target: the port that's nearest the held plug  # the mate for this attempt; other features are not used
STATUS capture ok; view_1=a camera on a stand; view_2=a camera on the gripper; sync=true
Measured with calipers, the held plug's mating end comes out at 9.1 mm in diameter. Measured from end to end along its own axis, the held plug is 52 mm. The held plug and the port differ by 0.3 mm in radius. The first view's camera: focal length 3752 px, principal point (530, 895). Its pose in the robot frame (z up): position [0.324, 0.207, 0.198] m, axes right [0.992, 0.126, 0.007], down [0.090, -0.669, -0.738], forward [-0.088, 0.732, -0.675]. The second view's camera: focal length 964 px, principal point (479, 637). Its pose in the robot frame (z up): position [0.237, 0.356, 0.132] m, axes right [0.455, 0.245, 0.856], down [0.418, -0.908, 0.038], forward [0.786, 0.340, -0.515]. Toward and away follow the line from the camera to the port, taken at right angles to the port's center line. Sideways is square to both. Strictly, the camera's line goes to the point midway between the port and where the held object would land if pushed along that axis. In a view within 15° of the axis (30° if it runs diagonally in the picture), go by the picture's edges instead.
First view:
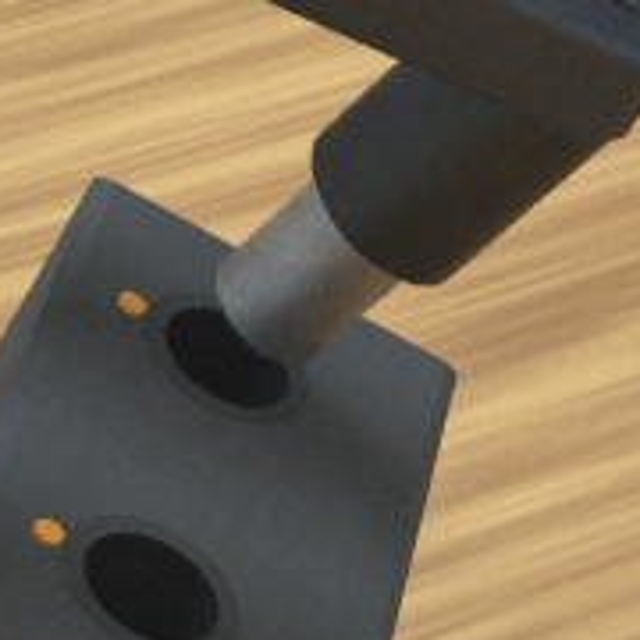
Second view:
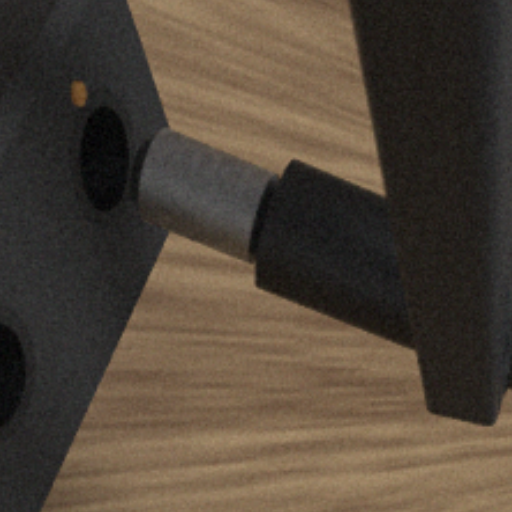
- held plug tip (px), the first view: (255, 320)
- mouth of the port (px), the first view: (227, 358)
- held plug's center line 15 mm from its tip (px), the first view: (394, 197)
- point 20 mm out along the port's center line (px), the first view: (358, 151)
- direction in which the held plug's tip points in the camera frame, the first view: [-0.67, 0.47, 0.58]
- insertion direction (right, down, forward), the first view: [-0.49, 0.60, 0.63]
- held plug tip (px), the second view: (143, 169)
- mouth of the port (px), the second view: (104, 159)
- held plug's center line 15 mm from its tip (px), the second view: (286, 228)
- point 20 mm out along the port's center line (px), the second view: (295, 201)
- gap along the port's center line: 4.0 mm
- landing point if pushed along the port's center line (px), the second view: (105, 161)
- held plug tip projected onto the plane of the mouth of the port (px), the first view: (230, 359)
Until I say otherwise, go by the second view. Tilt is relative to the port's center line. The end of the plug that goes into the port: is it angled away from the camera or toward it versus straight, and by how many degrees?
Toward the camera, 9°
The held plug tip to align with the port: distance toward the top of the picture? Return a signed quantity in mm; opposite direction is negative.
+0.1
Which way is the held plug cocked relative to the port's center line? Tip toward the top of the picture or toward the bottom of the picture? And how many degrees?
up, 10°
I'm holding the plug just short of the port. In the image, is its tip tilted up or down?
Up
